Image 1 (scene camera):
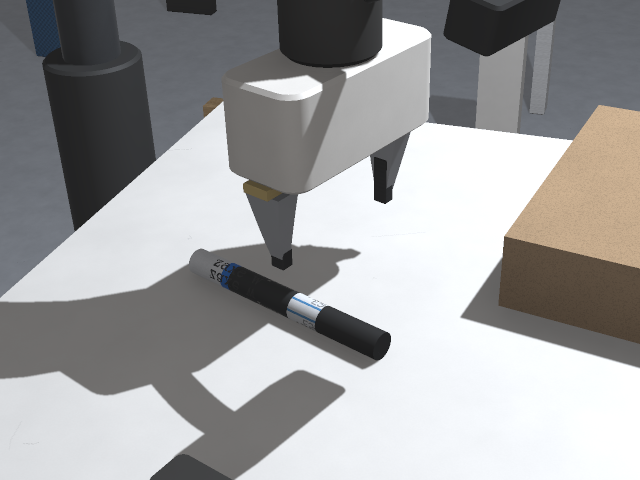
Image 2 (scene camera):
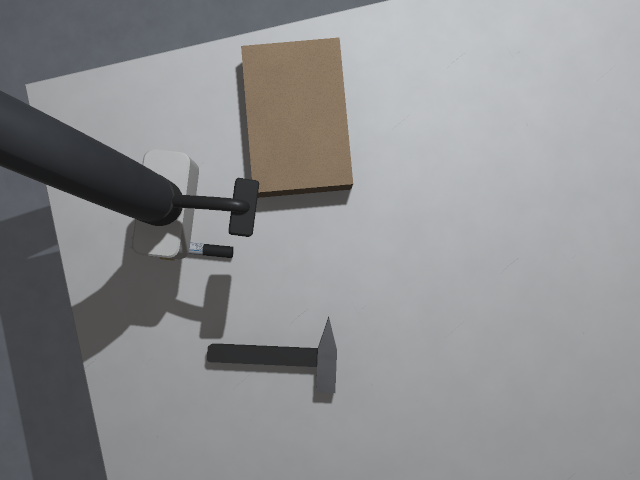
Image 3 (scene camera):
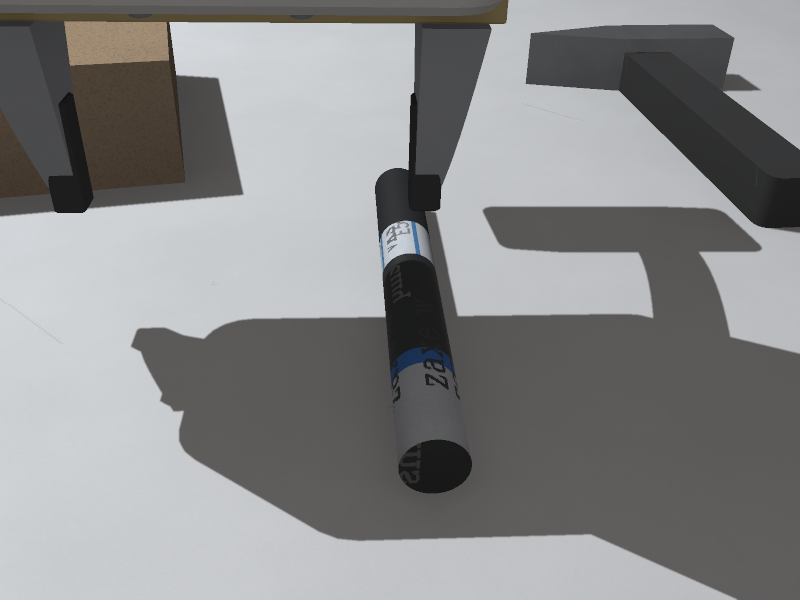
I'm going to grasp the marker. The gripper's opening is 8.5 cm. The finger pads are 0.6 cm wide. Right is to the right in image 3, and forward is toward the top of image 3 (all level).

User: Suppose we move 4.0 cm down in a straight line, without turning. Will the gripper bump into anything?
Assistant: Yes.
